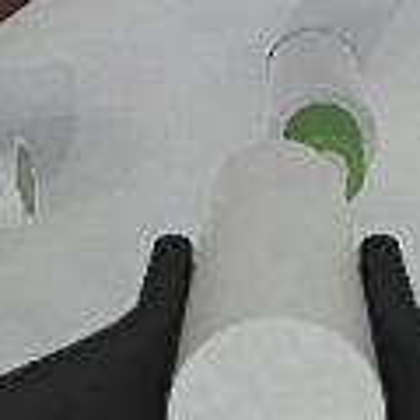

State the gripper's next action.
Move the held pen cap 0.006 m right and 0.002 m to the far side. Then guide it straight on.
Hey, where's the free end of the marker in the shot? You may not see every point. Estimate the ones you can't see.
(330, 196)
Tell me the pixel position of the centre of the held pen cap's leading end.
(276, 205)
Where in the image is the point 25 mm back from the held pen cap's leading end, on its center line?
(276, 286)
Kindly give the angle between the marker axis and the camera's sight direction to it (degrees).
16.3
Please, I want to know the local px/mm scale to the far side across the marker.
8.5
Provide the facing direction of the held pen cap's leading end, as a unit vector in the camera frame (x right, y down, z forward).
[0.00, -0.23, 0.97]
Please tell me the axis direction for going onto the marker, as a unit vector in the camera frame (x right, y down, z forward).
[0.00, -0.23, 0.97]
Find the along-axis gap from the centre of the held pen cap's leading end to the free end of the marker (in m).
0.008
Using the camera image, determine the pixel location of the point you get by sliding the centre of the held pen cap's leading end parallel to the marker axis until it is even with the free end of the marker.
(276, 186)
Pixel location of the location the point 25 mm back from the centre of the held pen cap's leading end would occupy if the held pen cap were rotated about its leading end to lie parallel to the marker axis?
(276, 286)
